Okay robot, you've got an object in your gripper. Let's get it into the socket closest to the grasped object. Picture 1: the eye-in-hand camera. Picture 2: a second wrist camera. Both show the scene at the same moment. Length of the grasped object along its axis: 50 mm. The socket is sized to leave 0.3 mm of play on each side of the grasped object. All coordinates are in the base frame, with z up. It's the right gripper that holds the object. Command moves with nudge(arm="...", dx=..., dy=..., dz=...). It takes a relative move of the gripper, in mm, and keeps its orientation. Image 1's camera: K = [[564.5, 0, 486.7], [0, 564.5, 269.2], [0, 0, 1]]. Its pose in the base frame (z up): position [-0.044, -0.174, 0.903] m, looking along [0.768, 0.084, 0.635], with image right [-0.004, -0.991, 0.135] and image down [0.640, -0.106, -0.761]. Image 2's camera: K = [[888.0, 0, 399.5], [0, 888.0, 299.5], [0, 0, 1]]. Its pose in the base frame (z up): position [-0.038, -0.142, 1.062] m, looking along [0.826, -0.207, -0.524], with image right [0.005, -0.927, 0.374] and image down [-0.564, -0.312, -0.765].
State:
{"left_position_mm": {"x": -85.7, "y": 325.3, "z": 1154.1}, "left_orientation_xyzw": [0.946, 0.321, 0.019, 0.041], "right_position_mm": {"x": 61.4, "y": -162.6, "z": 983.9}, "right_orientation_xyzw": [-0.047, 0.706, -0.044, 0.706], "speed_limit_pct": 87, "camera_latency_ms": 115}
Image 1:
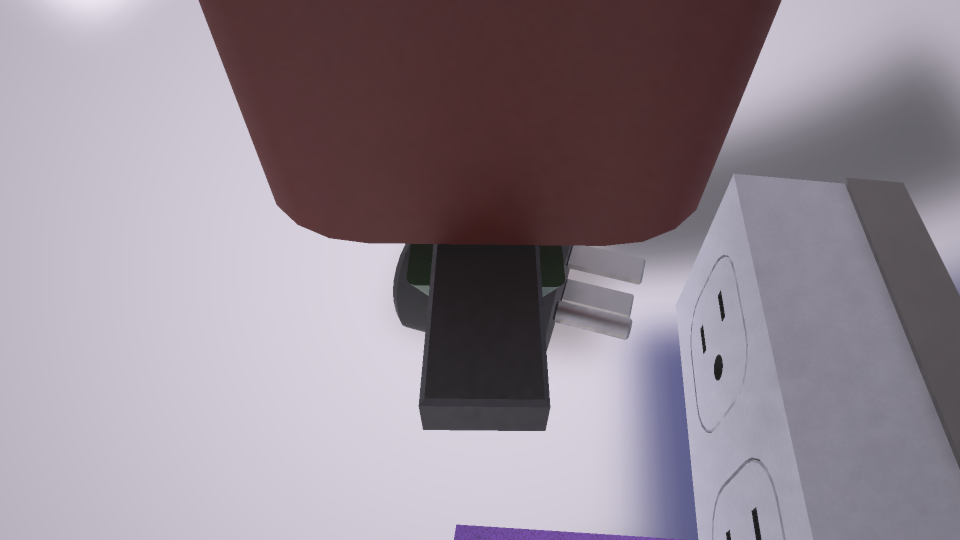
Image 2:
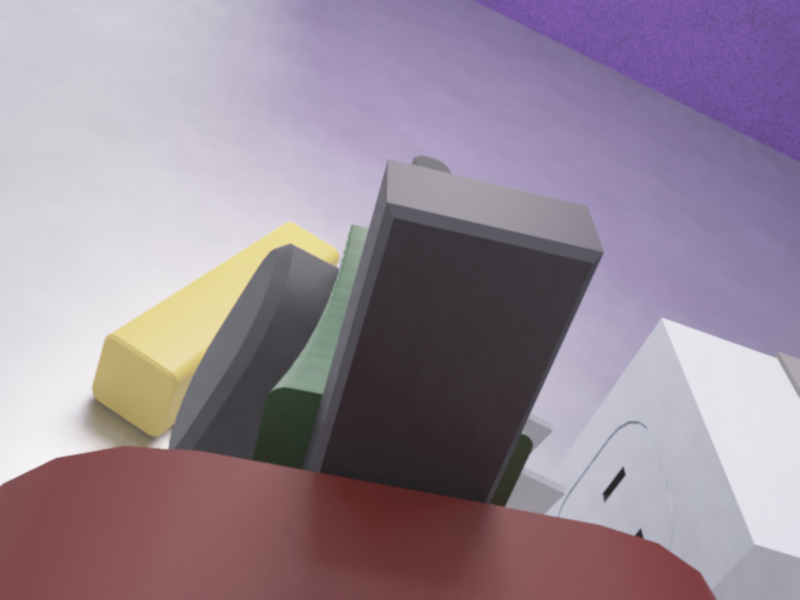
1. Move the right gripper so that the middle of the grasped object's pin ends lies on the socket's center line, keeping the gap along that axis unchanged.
nudge(arm="right", dx=1.8, dy=0.0, dz=-5.5)
